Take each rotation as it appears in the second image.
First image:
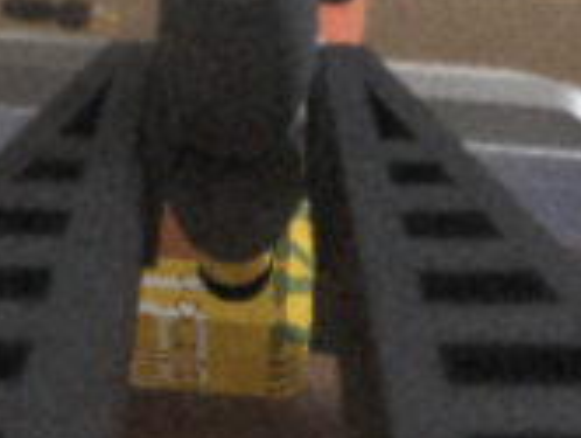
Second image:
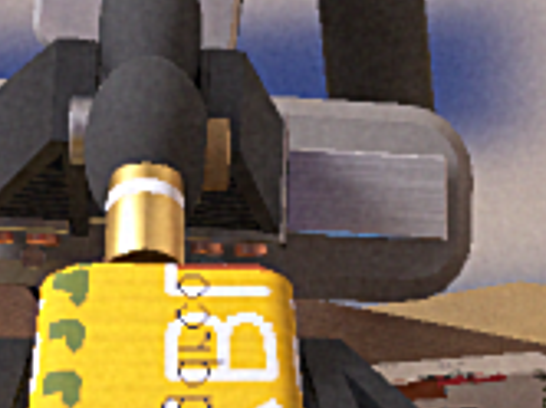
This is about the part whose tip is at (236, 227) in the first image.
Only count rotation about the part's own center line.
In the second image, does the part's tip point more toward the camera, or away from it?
toward
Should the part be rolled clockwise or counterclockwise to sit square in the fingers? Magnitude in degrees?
clockwise, 3.4°
